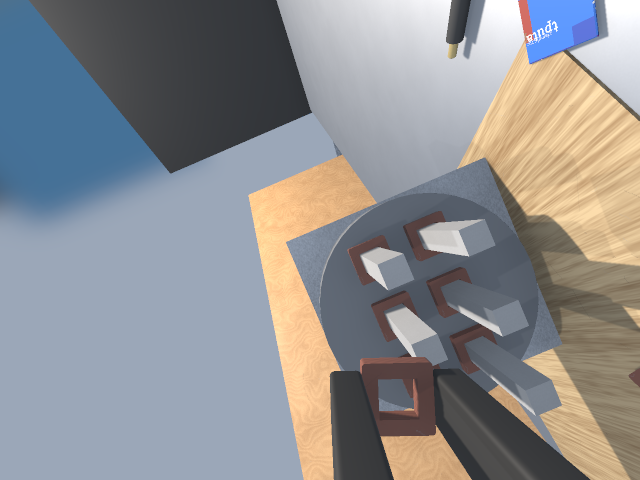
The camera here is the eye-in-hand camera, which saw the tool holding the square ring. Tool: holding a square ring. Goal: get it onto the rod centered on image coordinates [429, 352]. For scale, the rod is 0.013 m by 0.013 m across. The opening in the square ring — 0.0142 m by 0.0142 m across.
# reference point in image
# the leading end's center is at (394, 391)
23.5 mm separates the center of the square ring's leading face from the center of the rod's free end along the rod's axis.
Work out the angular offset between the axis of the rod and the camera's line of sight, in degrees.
30°
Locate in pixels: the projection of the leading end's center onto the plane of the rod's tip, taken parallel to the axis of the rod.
(381, 363)
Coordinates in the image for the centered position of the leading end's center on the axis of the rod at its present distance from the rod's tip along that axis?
(453, 377)
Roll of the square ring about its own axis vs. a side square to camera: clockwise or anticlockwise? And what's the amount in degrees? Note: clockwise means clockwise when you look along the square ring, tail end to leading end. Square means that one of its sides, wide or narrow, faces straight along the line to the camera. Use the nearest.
clockwise, 26°
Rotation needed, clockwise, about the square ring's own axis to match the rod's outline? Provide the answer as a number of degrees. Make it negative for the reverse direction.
-21
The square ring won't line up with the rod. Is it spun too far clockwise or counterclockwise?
It's spun 21° too far clockwise.
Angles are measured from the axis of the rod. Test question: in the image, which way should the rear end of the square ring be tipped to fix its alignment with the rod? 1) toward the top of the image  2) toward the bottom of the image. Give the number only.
2
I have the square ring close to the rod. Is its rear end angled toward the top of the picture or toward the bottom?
Top
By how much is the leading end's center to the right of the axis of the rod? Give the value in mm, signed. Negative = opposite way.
-22.2
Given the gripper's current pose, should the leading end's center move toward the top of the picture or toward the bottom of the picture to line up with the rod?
up
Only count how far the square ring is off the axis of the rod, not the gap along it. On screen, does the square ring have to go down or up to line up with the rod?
Up
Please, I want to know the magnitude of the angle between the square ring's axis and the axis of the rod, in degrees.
4°
